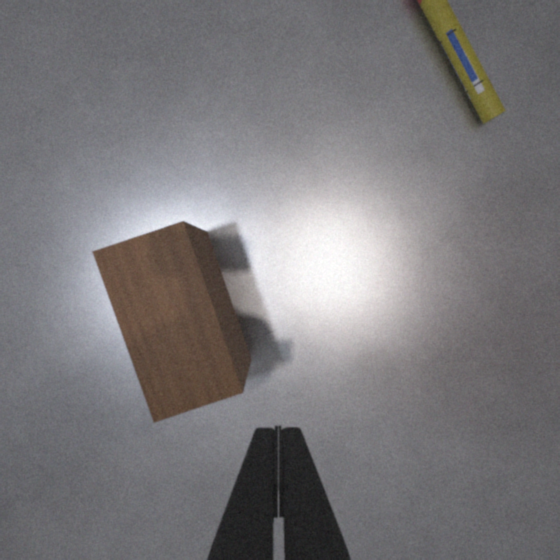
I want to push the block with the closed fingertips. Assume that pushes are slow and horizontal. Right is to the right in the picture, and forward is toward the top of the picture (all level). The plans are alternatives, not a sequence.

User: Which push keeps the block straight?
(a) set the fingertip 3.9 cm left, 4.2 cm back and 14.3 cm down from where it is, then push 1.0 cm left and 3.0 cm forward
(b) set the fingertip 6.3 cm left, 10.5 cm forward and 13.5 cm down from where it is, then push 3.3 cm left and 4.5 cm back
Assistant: (a)

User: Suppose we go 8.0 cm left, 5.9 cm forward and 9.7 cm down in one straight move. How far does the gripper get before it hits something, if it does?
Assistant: About 11.2 cm

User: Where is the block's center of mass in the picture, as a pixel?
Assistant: [184, 314]

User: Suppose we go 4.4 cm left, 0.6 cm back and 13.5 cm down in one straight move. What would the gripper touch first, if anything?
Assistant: The block

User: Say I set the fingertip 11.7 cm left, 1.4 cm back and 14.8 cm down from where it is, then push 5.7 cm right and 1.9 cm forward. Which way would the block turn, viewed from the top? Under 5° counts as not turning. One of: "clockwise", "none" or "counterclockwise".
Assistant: counterclockwise

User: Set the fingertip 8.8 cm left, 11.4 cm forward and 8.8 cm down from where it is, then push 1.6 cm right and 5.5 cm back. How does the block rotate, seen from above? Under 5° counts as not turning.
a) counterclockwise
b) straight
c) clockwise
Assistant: b
